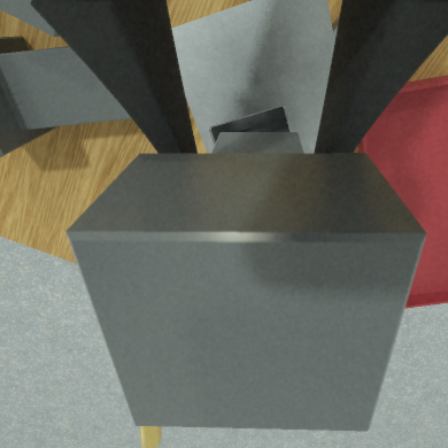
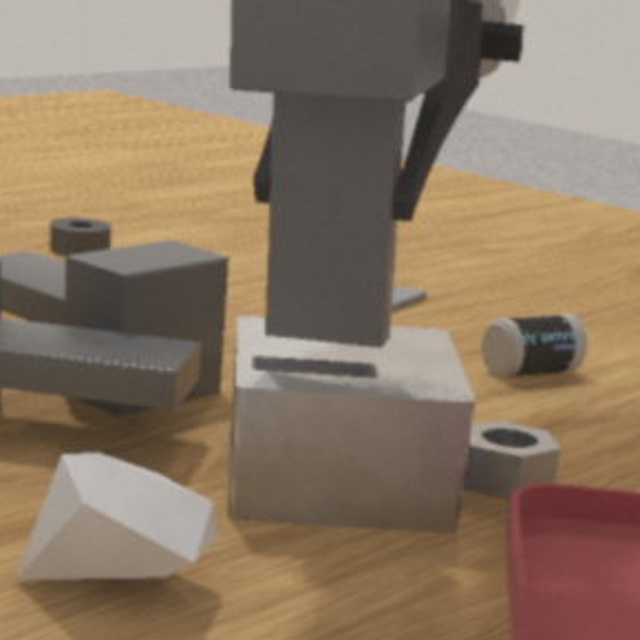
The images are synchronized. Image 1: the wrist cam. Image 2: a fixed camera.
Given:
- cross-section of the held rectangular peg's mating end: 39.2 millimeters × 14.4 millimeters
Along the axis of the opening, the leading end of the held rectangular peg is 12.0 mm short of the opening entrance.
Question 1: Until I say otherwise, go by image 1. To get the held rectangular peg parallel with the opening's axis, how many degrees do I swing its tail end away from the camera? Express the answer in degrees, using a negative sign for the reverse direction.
-1
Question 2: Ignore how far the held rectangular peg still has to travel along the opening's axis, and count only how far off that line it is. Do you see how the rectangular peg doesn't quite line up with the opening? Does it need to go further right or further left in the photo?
It needs to go further left.
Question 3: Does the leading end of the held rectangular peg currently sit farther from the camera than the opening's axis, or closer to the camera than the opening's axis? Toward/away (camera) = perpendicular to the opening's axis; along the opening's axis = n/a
farther
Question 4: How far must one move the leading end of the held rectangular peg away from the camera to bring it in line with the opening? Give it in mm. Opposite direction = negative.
-4
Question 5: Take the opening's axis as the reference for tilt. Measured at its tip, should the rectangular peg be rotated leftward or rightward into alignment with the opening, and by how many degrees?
Leftward, 2°
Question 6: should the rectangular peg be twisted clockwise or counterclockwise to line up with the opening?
counterclockwise
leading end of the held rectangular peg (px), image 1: [258, 146]
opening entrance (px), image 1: [250, 131]
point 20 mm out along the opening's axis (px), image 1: [250, 143]
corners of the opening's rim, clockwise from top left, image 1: [210, 128], [283, 106], [290, 134], [219, 154]
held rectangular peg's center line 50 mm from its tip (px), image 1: [256, 193]
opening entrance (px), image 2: [314, 366]
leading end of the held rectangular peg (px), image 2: [327, 336]
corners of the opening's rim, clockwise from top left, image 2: [254, 356], [373, 364], [376, 377], [254, 369]
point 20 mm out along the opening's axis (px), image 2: [320, 307]
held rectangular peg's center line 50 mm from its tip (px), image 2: [335, 180]
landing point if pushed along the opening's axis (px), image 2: [324, 371]
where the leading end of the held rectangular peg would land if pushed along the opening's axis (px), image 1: [258, 138]
